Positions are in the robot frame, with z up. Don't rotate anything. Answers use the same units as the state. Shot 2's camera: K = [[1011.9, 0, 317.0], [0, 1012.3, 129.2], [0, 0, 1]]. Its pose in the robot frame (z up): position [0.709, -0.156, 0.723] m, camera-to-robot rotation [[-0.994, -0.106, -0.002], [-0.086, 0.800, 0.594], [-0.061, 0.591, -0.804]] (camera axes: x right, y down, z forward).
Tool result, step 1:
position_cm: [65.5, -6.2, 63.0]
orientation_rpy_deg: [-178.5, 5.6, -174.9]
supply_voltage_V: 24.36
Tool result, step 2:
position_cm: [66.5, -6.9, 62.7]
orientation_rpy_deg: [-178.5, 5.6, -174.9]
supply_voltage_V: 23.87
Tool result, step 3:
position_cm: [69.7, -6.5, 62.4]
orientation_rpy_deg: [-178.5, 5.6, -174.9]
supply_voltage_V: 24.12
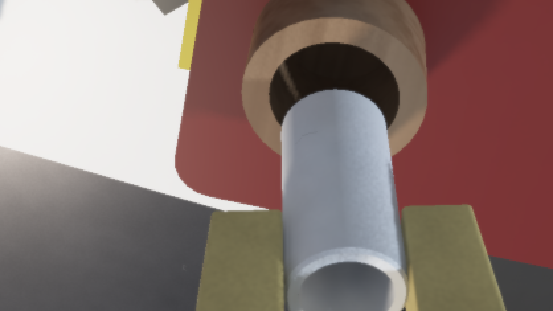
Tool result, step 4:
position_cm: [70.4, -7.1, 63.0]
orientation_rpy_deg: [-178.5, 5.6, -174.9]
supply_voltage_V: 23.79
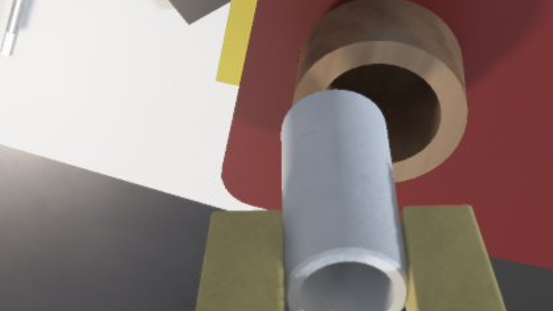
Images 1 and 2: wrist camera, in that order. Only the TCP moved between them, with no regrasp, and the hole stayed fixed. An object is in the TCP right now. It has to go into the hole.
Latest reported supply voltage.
23.79 V
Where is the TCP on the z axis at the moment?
63.0 cm
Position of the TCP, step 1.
[65.5, -6.2, 63.0]
